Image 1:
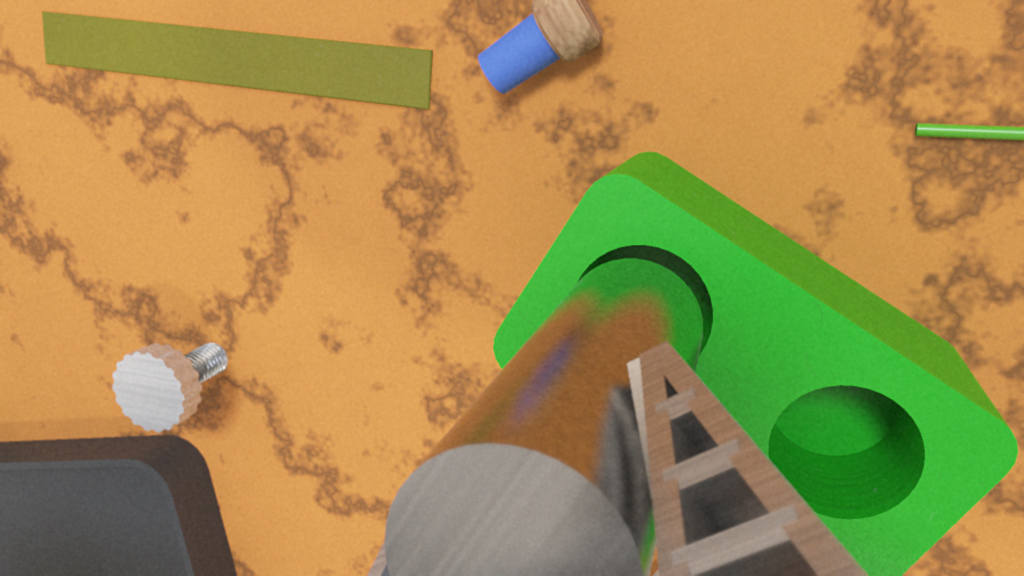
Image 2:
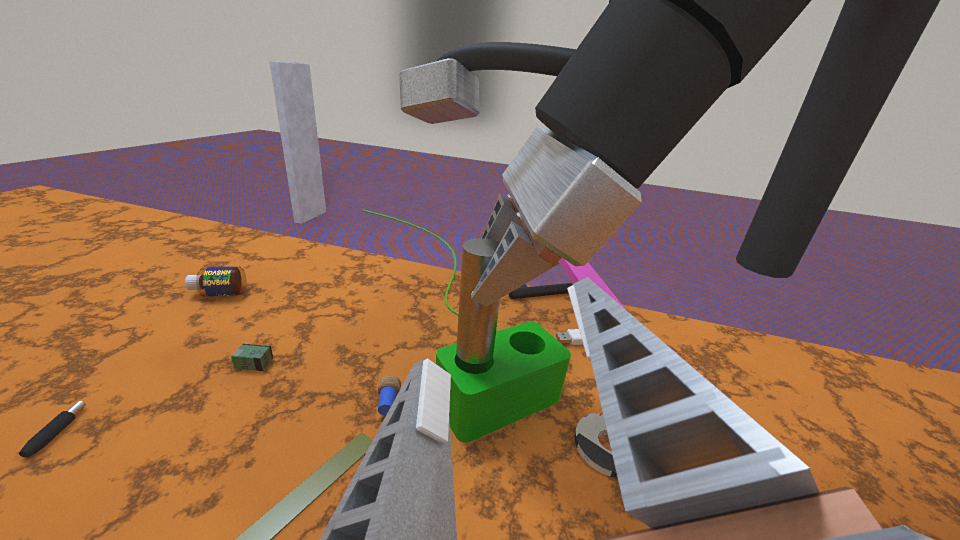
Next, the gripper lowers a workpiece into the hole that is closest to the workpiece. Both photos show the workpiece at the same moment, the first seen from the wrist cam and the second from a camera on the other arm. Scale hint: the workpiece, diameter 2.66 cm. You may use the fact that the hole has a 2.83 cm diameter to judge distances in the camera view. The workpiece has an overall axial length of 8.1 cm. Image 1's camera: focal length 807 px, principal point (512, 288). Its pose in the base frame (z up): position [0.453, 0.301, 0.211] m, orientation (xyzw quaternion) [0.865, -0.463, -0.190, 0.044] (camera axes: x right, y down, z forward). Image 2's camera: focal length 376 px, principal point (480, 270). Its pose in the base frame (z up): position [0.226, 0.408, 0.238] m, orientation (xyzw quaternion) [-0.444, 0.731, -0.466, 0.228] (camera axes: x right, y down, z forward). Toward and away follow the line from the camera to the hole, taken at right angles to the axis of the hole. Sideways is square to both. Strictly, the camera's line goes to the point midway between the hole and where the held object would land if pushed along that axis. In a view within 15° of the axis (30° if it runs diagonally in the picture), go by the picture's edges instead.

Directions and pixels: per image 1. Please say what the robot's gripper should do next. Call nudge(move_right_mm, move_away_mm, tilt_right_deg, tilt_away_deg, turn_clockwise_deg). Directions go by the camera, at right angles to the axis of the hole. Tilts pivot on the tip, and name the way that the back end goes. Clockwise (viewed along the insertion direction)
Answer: nudge(0.4, -0.2, 0, 0, 0)
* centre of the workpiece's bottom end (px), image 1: (632, 326)
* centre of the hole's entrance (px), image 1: (640, 314)
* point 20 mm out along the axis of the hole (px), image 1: (624, 345)
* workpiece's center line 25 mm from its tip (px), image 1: (608, 371)
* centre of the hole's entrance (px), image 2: (474, 359)
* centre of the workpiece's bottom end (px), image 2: (474, 351)
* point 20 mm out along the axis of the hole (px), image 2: (476, 337)
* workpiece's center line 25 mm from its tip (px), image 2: (477, 322)
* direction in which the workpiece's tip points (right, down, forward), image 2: [-0.08, 0.88, 0.46]
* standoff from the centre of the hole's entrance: 0.0083 m
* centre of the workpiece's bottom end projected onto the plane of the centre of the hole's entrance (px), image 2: (474, 360)
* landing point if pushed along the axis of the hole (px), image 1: (638, 314)
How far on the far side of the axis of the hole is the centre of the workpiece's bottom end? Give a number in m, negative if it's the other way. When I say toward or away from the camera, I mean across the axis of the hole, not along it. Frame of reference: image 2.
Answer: -0.0004
